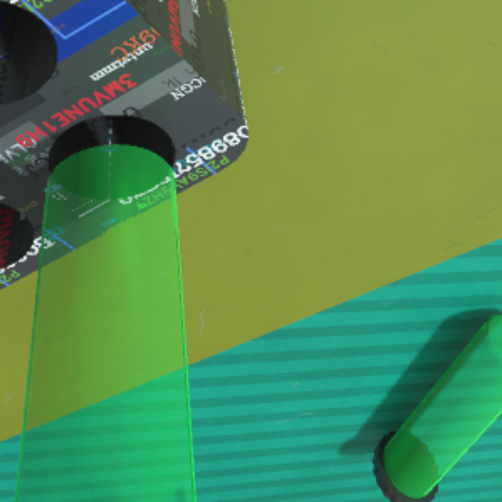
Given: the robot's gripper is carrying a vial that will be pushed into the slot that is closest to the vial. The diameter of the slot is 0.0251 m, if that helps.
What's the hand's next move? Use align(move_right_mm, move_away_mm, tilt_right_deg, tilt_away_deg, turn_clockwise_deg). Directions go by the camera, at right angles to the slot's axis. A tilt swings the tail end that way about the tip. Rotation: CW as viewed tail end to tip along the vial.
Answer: align(0.1, 0.2, 0, 0, 0)

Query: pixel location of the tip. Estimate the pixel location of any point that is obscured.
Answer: [111, 183]

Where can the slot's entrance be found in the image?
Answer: [112, 159]

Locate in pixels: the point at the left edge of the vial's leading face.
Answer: [53, 186]

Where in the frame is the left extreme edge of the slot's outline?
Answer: [47, 162]

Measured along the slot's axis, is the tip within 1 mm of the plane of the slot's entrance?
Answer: No

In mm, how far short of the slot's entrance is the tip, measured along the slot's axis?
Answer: 6.1 mm

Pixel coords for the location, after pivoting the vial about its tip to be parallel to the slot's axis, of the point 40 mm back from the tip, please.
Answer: [107, 406]

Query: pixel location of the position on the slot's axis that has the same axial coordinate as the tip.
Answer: [112, 184]
